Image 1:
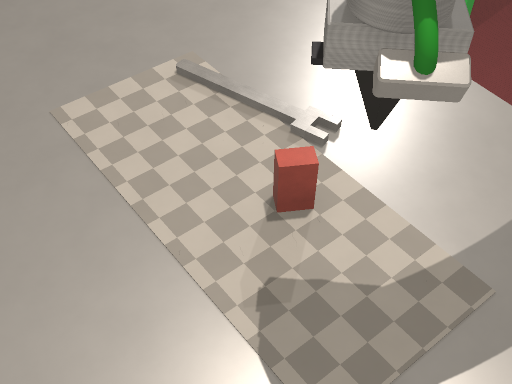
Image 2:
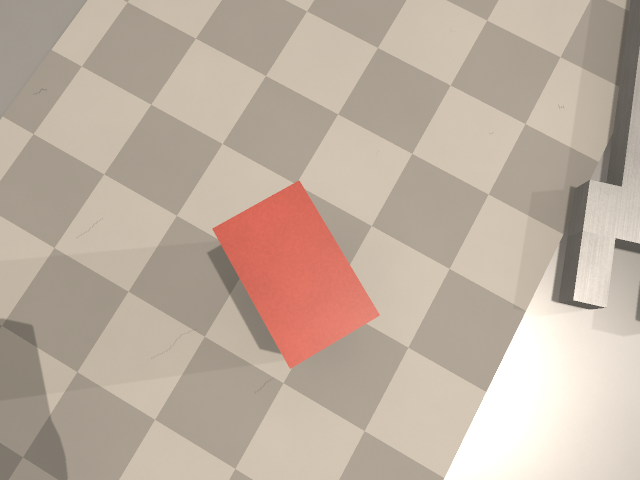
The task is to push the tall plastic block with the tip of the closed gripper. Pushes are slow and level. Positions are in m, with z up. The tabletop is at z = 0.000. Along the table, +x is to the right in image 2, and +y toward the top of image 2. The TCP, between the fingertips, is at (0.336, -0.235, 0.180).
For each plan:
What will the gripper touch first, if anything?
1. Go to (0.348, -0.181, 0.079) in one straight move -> Nothing
